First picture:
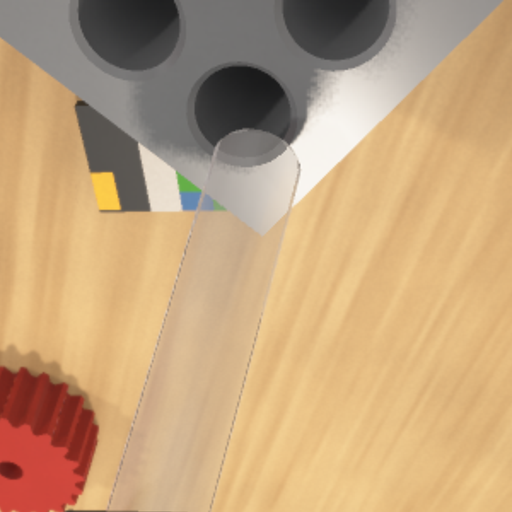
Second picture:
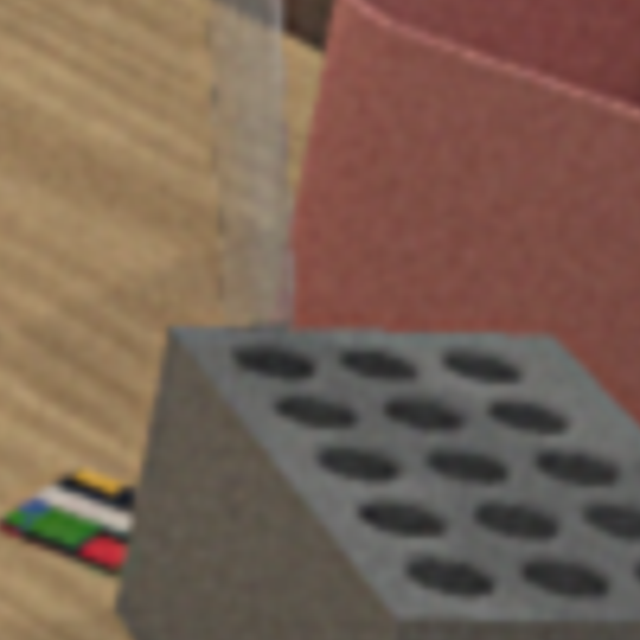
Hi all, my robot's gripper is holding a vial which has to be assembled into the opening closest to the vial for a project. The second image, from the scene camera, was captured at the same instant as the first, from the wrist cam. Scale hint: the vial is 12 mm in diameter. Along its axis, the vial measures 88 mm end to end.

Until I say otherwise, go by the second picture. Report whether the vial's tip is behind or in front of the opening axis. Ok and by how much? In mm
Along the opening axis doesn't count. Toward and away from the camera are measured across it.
in front, 1.7 mm

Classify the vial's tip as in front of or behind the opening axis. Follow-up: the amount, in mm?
in front, 1.7 mm

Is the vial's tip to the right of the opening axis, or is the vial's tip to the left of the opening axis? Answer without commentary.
left

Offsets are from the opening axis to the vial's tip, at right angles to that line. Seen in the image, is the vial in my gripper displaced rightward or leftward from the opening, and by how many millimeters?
Leftward, 3.5 mm

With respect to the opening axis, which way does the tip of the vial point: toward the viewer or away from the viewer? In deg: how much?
toward, 15°

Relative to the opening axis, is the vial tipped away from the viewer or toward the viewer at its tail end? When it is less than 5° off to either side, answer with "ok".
away

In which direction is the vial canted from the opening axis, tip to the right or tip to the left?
right

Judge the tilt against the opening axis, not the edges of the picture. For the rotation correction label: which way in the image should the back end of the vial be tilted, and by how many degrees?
Right, 14°

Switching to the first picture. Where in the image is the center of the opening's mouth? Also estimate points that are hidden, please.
[241, 116]

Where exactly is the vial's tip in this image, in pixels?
[259, 157]

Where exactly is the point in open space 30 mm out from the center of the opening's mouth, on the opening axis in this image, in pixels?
[210, 248]

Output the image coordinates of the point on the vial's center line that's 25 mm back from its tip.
[214, 315]

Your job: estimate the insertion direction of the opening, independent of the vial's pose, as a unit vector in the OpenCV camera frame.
[0.12, -0.77, 0.63]

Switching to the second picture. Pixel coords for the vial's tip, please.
[259, 327]

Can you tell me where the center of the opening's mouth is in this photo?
[274, 360]

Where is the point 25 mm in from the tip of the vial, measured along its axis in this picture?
[252, 177]

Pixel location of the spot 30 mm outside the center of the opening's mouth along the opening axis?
[308, 194]

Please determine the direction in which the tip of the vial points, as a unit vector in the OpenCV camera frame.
[0.07, 0.99, 0.10]

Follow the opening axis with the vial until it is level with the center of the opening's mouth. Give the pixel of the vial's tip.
[253, 359]

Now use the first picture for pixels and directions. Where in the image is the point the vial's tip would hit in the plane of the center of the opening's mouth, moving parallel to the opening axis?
[263, 134]
